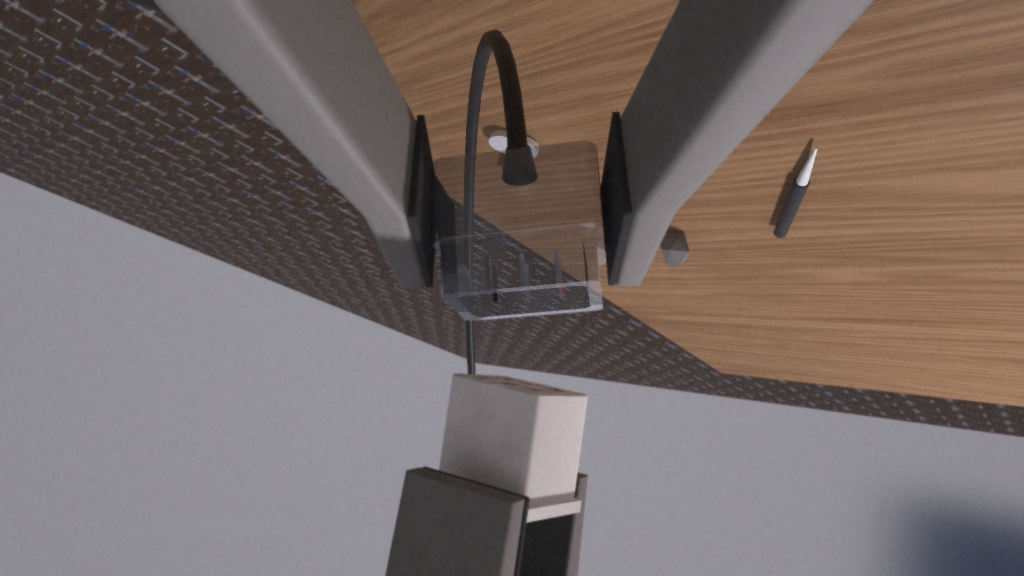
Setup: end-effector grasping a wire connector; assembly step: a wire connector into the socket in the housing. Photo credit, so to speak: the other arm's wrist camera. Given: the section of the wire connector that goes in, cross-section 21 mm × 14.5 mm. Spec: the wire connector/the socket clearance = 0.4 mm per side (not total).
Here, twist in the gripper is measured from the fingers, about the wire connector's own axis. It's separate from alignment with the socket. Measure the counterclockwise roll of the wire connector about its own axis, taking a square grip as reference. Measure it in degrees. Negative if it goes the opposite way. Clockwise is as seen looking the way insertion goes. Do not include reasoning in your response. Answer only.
14
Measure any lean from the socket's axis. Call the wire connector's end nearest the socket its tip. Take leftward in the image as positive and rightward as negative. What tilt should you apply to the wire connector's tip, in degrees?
11°
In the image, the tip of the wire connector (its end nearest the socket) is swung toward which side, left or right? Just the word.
right
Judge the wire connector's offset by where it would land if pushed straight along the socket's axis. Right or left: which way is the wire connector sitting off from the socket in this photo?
left
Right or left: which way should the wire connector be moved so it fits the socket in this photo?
right
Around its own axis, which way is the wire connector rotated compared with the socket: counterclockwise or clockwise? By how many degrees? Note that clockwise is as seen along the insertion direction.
counterclockwise, 34 deg
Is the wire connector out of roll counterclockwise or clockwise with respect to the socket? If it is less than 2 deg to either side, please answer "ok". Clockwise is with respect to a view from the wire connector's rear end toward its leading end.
counterclockwise
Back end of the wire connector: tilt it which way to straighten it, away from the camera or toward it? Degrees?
Toward the camera, 13°
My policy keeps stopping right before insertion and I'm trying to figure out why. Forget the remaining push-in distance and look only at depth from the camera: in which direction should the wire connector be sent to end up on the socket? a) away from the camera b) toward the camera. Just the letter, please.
b
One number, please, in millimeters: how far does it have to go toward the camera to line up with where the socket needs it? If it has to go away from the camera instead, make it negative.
+5 mm
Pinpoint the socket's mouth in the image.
[526, 302]
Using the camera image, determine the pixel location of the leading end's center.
[518, 383]
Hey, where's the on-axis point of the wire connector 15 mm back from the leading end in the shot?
[507, 469]
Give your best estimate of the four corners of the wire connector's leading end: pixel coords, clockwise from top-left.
[449, 372], [505, 375], [591, 395], [536, 393]
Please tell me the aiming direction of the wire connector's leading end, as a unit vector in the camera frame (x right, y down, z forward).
[0.14, -0.99, 0.05]
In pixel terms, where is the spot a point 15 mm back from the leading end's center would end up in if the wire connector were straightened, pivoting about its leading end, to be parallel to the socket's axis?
[523, 472]
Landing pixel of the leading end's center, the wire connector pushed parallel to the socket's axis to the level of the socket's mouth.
[515, 310]
